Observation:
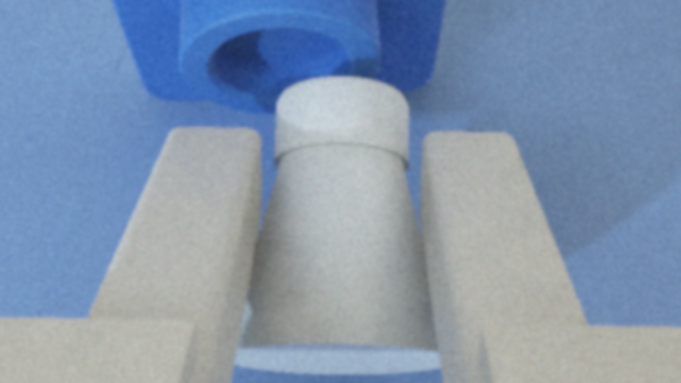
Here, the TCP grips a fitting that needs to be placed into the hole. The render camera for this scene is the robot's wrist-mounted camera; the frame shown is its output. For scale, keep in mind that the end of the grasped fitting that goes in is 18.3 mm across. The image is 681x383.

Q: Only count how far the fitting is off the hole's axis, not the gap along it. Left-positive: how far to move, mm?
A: 8 mm

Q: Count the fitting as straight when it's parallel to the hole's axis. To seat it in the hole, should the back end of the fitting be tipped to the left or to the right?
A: right

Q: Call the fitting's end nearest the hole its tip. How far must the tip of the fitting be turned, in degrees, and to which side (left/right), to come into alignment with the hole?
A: 3.8 degrees, left

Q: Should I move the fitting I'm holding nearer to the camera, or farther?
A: I should move it nearer.

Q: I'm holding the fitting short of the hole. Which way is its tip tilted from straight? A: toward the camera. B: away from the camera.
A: A
